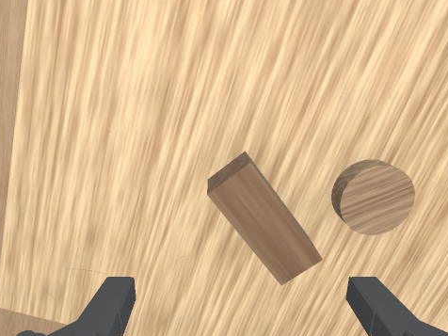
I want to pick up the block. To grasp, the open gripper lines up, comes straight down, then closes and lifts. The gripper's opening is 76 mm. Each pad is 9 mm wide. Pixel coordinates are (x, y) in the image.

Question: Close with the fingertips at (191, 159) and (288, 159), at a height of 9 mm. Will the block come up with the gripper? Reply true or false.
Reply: false
